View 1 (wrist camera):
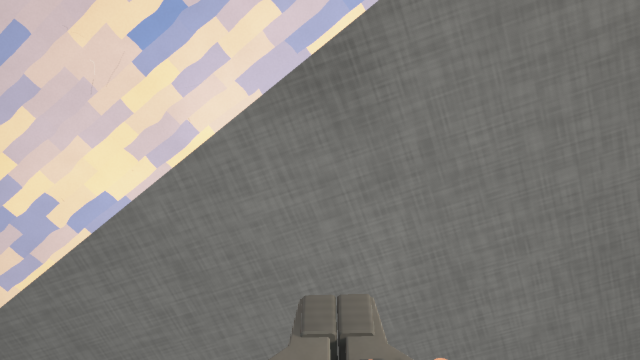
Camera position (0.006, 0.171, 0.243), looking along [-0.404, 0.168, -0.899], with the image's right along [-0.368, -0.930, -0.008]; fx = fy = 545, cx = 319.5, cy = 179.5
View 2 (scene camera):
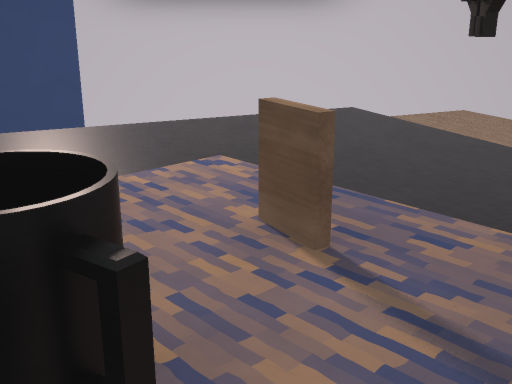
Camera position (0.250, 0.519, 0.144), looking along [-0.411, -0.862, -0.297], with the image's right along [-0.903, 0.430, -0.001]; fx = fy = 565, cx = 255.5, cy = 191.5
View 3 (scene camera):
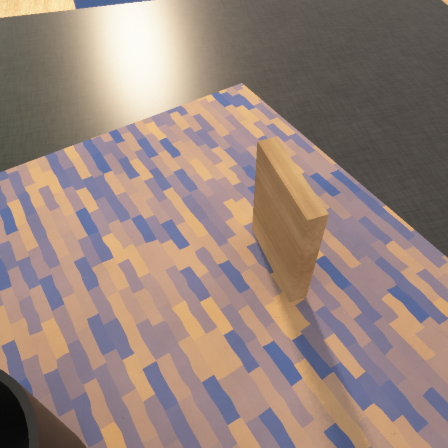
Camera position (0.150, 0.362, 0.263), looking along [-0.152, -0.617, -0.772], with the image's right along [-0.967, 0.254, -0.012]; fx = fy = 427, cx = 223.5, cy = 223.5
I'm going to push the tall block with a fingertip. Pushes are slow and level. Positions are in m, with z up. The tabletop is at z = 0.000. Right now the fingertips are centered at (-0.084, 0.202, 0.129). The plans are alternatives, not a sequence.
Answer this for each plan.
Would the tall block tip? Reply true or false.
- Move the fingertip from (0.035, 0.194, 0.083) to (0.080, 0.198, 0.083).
true
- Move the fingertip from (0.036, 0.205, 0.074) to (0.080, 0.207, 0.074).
true
